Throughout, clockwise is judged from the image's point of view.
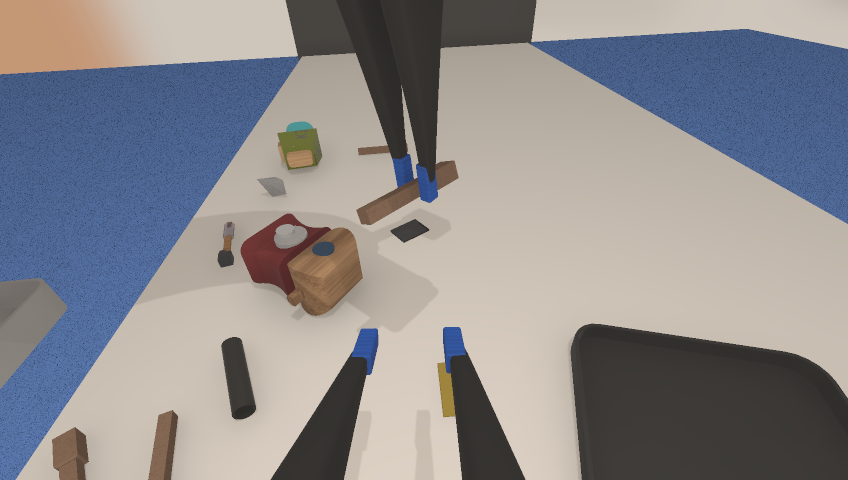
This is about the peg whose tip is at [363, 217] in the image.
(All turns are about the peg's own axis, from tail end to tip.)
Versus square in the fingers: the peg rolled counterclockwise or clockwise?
Counterclockwise
